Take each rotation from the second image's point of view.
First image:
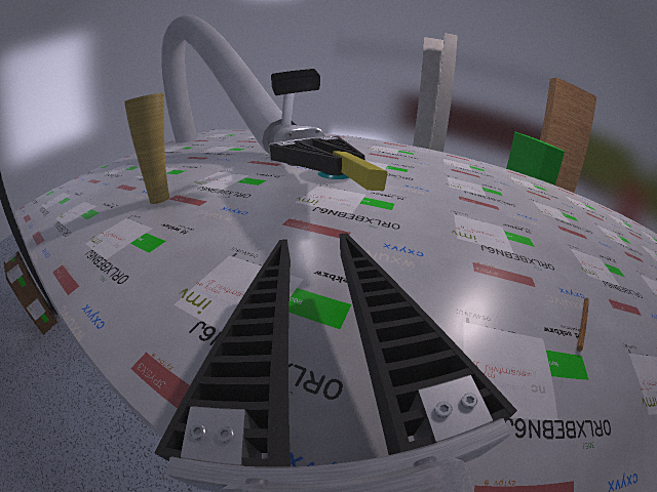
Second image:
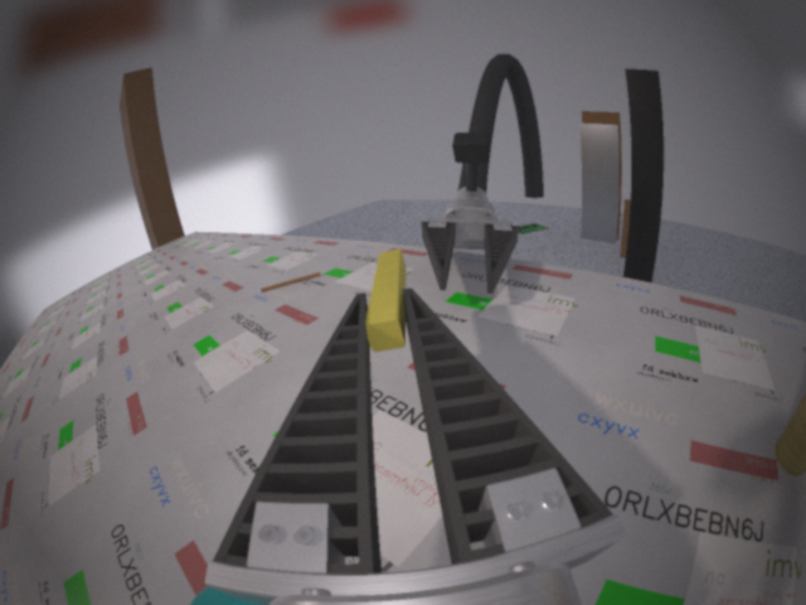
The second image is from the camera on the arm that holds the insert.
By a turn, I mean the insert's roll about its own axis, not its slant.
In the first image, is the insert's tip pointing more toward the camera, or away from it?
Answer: toward
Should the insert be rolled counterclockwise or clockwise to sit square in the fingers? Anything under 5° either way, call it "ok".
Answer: clockwise
